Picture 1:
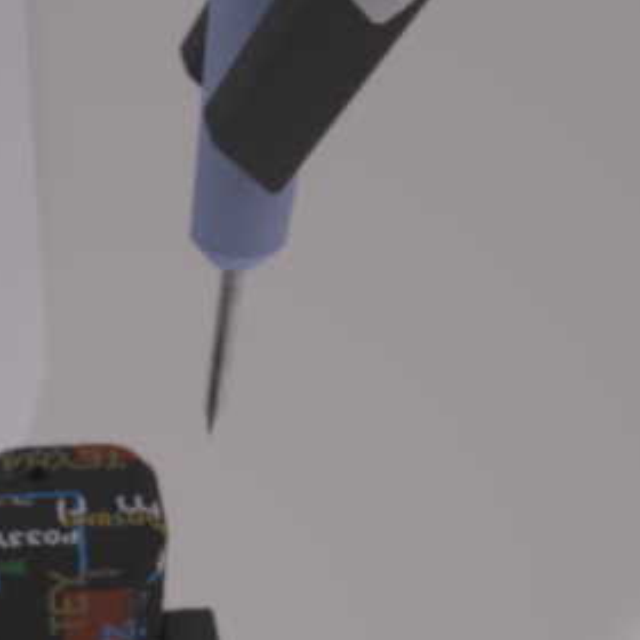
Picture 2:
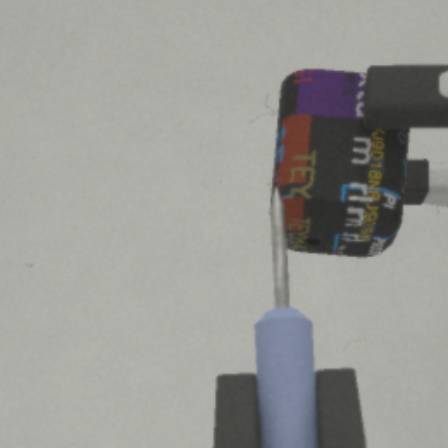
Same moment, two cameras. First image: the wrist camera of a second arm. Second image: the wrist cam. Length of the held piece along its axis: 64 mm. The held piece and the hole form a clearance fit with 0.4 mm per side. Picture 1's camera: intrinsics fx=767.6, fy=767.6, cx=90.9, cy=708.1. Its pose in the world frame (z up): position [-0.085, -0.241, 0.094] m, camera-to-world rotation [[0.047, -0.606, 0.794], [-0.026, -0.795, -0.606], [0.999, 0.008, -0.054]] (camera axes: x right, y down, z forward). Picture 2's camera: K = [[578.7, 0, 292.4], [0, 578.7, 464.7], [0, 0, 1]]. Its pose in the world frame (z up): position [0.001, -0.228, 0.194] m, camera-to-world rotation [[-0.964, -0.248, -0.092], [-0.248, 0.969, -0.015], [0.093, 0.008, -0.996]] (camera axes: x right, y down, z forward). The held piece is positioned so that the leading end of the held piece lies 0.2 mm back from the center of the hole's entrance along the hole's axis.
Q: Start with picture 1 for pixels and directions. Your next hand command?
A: Swing the held piece's tail end 8° away from the camera, pivoting on its tip. Shift the held piece 19.5 mm left and 8.2 mm towards the camera. Then slide it straight in.
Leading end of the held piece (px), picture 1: (210, 436)
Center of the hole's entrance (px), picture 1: (37, 473)
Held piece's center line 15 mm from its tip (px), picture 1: (228, 306)
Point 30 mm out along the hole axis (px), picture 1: (11, 140)
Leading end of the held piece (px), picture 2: (276, 187)
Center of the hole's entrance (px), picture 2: (312, 241)
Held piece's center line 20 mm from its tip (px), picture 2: (282, 314)
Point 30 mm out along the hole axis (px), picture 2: (299, 398)
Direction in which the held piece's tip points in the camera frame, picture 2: [-0.05, -1.00, 0.02]
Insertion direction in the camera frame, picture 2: [0.09, -1.00, 0.02]
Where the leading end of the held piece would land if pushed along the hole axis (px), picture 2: (276, 186)
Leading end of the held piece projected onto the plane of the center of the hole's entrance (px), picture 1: (210, 437)
